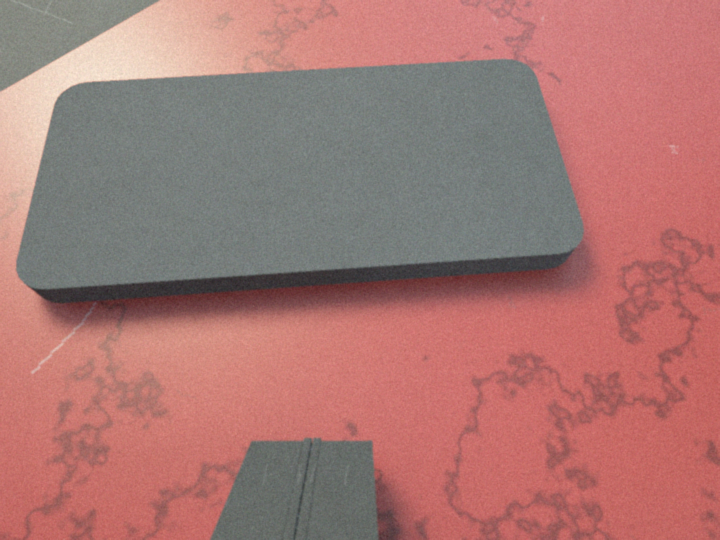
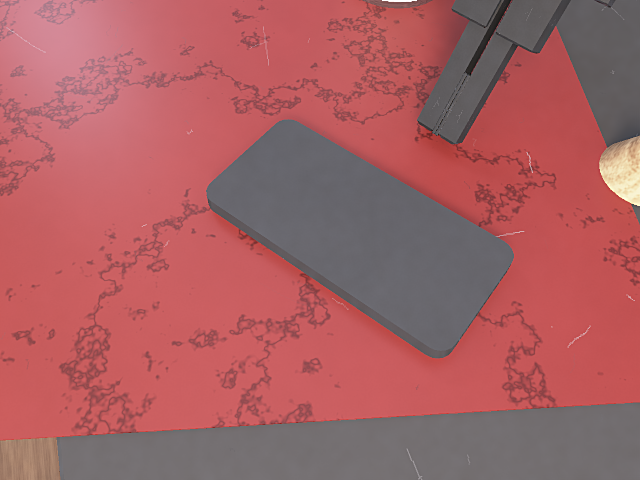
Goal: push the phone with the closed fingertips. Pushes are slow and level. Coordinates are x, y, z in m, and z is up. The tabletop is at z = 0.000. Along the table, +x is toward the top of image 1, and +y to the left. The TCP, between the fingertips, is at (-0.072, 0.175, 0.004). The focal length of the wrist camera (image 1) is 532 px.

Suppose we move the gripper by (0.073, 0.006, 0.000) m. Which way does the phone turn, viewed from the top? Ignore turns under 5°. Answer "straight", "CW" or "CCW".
straight

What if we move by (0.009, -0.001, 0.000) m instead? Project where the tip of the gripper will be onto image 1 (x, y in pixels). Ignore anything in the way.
(318, 417)

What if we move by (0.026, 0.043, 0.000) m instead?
(139, 347)
